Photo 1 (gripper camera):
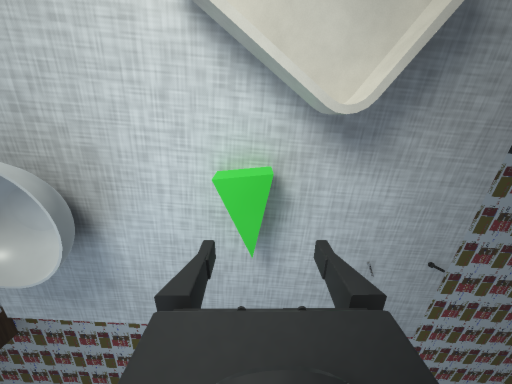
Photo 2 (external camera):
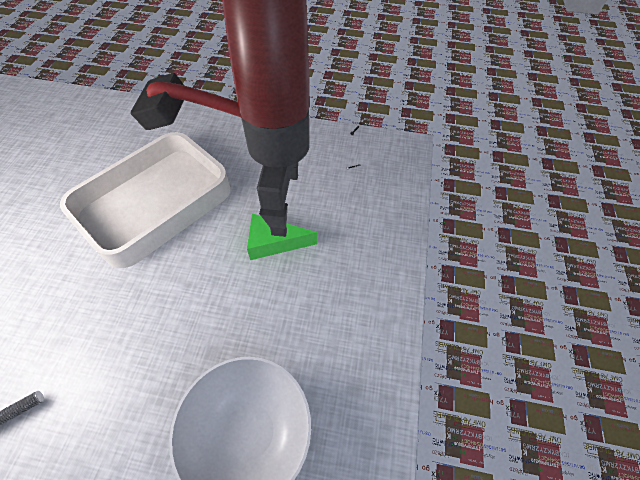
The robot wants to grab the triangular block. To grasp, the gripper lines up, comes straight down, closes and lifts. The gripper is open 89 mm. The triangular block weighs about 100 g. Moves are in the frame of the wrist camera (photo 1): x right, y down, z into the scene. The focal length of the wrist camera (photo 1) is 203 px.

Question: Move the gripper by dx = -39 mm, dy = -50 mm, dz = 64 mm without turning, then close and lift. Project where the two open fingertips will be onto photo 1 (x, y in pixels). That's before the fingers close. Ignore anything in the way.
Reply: (193, 193) and (266, 193)

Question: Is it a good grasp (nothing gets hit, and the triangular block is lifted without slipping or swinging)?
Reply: Yes.

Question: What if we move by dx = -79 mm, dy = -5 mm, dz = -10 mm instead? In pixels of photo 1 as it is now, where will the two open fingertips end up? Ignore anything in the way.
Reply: (119, 246) and (224, 246)

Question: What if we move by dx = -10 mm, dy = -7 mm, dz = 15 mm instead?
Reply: (207, 238) and (299, 238)

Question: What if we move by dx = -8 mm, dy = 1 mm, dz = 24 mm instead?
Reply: (212, 243) and (300, 243)

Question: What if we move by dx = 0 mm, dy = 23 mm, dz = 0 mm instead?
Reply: (215, 274) and (314, 274)

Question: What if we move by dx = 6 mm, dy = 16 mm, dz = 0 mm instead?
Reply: (222, 267) and (321, 267)

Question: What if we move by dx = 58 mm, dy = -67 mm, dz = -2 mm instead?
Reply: (280, 174) and (380, 174)
